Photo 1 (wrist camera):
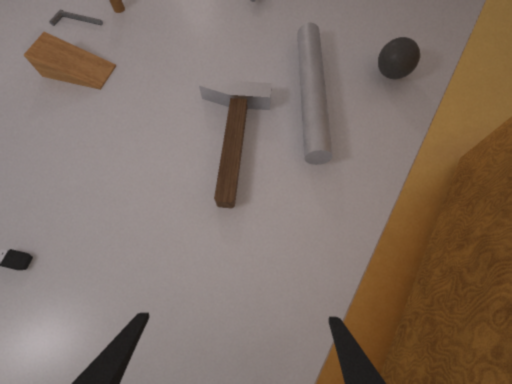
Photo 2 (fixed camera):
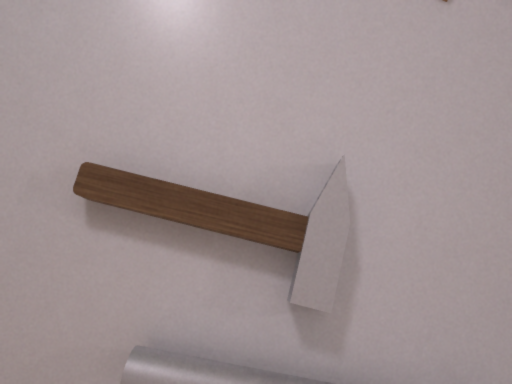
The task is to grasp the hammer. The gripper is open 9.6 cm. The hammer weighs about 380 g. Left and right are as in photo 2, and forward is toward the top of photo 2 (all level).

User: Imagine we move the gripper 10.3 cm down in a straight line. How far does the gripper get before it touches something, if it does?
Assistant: All the way
